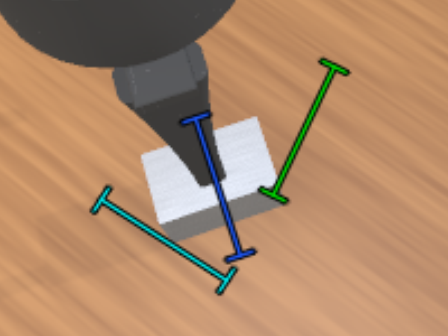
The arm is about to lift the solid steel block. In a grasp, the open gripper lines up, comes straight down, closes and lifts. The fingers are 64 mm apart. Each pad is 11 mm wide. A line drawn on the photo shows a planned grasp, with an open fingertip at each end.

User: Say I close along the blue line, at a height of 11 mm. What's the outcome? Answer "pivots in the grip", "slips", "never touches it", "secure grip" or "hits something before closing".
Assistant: secure grip
